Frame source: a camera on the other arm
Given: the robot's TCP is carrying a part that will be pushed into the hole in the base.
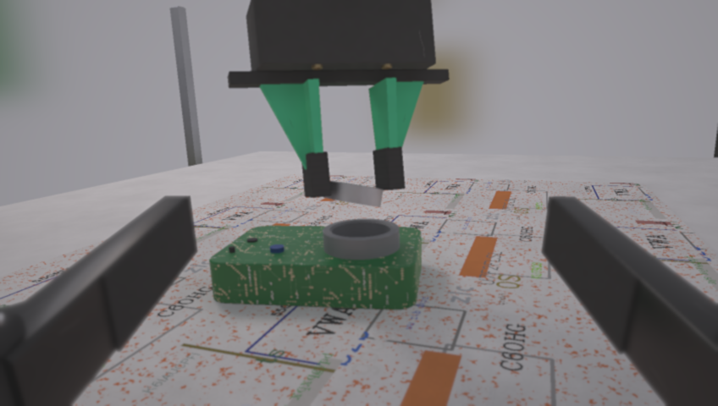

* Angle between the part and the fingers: 15°
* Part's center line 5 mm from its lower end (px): x=353, y=192
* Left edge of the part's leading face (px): x=323, y=197
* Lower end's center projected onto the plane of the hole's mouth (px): x=353, y=228
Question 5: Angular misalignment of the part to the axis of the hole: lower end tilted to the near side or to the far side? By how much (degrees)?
12° to the near side
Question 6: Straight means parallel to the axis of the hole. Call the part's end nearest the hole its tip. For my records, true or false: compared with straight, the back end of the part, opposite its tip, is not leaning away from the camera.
False
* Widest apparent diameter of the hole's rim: 59 px
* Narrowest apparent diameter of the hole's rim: 16 px
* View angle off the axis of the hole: 74°
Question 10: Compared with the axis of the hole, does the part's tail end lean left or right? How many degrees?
12° right
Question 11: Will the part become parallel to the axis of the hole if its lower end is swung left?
No
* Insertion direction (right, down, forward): [0.04, 0.97, 0.22]
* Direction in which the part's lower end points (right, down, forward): [-0.17, 0.99, 0.01]
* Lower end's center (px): x=352, y=202
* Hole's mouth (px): x=360, y=228
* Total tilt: 17°
